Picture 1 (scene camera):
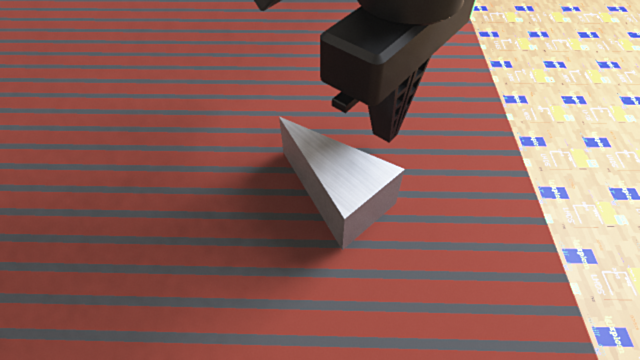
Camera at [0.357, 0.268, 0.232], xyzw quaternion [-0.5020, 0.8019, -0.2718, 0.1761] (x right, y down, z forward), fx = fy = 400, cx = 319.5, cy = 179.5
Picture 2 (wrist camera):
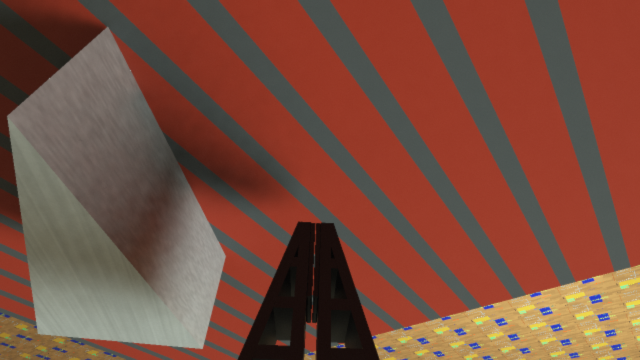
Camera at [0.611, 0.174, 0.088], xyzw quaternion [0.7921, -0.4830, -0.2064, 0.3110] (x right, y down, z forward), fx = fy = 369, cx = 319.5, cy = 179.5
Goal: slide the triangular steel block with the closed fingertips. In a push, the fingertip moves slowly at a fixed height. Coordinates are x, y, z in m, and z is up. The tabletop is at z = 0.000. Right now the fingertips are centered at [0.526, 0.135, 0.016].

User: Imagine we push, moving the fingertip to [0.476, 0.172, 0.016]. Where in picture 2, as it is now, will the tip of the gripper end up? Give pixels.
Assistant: [166, 280]

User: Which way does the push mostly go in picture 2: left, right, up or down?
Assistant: left

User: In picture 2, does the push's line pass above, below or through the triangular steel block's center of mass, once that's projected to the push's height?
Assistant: Below it

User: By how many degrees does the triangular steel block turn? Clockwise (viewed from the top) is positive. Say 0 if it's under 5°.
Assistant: 35

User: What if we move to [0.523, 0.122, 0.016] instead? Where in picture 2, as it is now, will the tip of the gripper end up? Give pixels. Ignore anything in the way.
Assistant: [348, 252]

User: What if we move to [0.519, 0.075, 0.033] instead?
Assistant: [461, 338]
